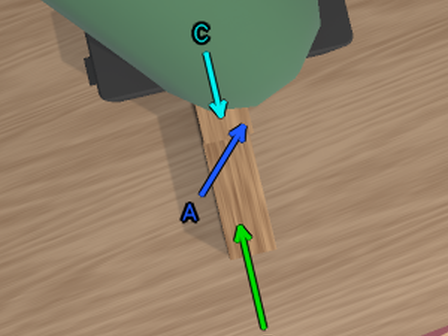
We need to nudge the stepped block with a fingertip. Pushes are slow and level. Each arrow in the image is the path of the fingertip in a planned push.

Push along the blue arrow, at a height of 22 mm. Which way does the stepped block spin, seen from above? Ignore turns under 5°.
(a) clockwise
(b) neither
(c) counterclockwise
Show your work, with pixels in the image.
The push goes from [201, 194] to [243, 126].
In the image, it goes mostly up.
The center of mass is at [228, 149].
The push's line passes through the center of mass.
Pushing up, through the center of mass, slides it with almost no turn.
Answer: b
